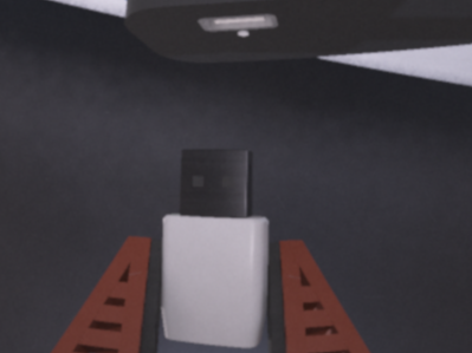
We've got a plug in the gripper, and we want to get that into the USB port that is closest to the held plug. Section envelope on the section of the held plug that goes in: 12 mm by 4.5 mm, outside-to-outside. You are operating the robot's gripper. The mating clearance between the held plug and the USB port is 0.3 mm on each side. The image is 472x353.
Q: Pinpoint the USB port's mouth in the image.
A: (238, 23)
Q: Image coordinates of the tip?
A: (217, 150)
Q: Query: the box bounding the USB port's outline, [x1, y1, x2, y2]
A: [202, 16, 273, 29]
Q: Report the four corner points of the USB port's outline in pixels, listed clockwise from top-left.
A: (202, 20), (269, 16), (273, 25), (209, 29)
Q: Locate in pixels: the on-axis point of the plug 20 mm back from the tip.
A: (214, 260)
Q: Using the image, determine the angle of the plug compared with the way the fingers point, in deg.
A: 30.2
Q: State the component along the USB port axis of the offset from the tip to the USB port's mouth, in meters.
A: 0.024
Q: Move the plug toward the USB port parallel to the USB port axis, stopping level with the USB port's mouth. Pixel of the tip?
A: (220, 24)
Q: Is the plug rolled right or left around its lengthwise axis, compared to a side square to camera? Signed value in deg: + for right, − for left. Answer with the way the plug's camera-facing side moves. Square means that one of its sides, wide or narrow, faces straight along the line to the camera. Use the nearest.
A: -15.8
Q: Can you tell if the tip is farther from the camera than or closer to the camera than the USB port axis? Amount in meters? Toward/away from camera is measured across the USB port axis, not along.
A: 0.001 m farther
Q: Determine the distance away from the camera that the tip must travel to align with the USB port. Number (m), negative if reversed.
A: -0.001
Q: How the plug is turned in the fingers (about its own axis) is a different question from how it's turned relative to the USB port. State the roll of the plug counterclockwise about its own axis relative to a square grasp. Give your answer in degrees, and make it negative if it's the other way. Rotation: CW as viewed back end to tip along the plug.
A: 15.8
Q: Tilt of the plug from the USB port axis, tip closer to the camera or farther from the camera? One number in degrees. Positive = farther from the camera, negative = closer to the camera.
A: 0.0
